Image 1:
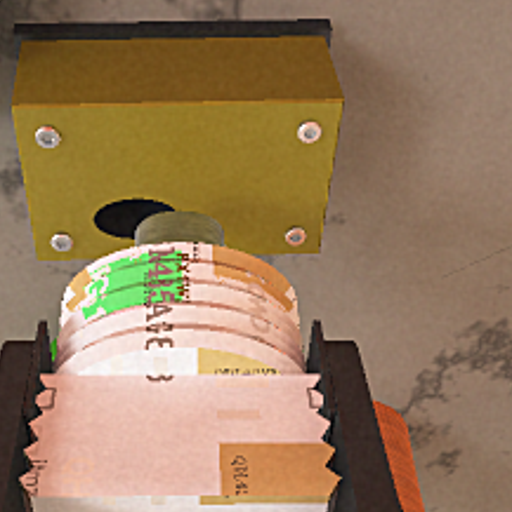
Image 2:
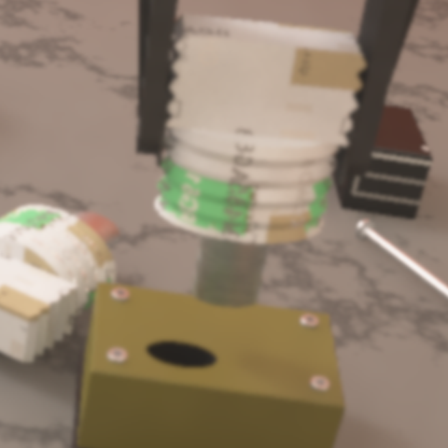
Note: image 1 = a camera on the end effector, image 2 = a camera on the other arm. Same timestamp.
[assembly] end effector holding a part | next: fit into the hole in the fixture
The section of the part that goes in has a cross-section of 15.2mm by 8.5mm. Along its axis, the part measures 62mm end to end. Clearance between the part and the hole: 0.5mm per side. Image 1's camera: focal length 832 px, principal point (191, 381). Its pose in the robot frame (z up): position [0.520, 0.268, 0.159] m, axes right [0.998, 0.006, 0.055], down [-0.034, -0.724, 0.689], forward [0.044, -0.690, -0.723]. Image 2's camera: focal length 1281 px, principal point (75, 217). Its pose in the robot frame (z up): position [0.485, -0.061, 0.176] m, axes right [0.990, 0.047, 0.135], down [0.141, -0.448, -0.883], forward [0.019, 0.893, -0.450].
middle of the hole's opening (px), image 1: (136, 219)
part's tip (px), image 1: (179, 230)
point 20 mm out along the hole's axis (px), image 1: (137, 291)
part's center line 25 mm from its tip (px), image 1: (180, 325)
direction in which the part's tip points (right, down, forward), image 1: [-0.01, -0.71, 0.71]
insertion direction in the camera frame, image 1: [-0.05, -0.76, 0.65]
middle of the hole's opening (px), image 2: (181, 354)
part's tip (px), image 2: (224, 297)
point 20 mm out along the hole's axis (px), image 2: (197, 281)
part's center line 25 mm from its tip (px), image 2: (241, 198)
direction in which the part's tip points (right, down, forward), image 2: [-0.09, 0.88, 0.47]
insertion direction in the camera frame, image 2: [-0.13, 0.84, 0.53]
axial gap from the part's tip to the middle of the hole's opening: 12.2 mm
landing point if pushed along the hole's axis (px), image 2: (214, 340)
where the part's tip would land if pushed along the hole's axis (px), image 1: (176, 188)

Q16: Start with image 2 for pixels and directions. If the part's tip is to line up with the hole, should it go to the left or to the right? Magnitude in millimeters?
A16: left, 6.5 mm

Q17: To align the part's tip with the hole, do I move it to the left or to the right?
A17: left

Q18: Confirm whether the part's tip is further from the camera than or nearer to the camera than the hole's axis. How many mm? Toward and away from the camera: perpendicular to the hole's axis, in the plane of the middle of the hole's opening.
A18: further, 8.0 mm

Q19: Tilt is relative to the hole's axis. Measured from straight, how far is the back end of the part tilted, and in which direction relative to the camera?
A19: 4°, away from the camera

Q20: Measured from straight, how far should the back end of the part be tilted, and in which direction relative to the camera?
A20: 4°, toward the camera

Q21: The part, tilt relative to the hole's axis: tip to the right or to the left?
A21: right
